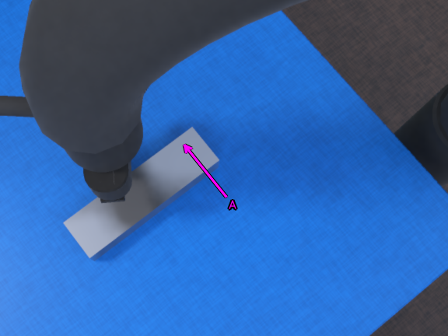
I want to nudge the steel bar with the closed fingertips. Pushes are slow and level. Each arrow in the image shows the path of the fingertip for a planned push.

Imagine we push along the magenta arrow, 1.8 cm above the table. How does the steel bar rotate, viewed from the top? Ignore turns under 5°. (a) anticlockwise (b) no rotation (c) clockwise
a

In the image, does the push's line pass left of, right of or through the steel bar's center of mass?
Right of it

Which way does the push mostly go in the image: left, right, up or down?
up
